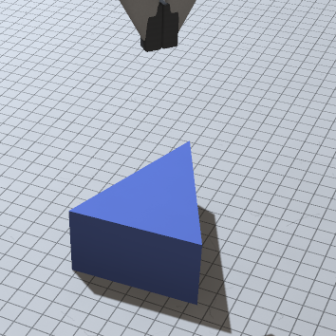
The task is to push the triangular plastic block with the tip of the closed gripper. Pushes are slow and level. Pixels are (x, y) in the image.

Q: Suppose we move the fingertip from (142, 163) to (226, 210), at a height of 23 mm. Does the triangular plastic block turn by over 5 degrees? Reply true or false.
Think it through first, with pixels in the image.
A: In the image, it goes mostly right.
The center of mass is at (153, 226).
The push's line passes above the center of mass.
Pushing right, above the center of mass, turns it clockwise.
Answer: true
